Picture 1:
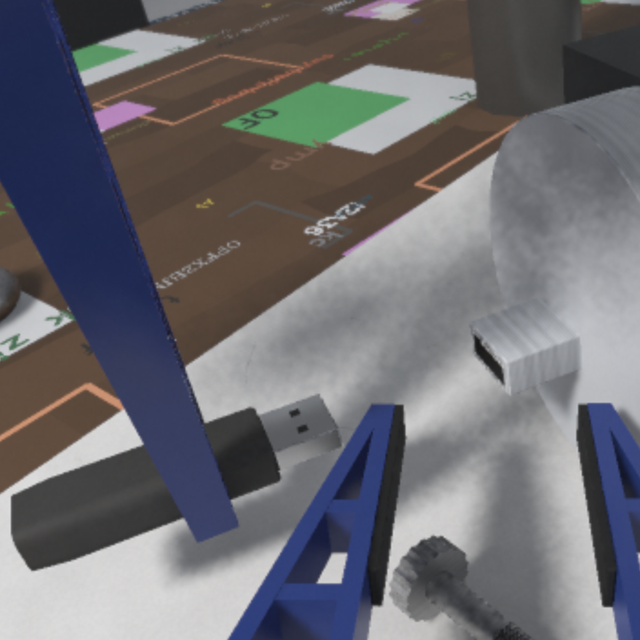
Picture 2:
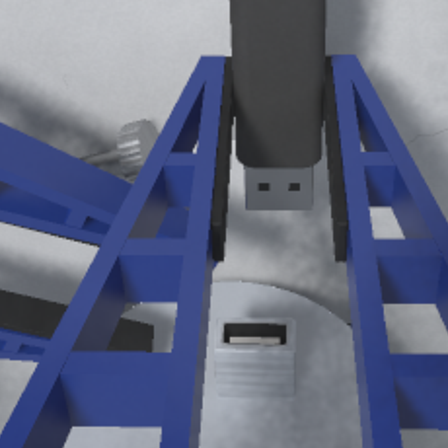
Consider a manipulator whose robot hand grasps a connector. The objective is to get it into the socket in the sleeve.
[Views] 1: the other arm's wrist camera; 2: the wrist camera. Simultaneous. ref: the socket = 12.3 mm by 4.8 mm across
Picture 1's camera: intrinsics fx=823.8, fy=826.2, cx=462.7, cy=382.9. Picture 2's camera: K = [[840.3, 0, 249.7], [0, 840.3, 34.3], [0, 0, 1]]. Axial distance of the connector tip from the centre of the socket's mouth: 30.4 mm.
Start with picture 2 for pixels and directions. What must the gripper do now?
Shift the connector 5 mm left and 4 mm closer to the camera. Then push it straight in.
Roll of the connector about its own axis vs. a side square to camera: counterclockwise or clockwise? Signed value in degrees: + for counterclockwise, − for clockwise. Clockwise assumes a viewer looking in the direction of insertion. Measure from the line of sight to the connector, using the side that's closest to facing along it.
0
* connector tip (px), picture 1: (331, 419)
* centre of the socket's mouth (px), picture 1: (488, 358)
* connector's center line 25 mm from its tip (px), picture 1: (196, 469)
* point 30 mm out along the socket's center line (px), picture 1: (335, 414)
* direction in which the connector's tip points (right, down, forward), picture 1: [0.90, -0.33, 0.27]
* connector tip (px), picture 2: (279, 202)
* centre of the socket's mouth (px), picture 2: (254, 333)
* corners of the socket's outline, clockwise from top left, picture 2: (224, 322), (286, 324), (286, 344), (222, 343)
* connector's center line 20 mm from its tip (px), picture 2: (278, 113)
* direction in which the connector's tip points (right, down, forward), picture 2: [0.02, 0.85, 0.53]
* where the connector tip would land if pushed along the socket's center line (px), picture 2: (279, 315)
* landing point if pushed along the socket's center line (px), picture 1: (479, 364)
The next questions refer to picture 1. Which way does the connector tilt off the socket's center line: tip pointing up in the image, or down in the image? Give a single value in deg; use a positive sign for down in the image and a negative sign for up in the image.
0
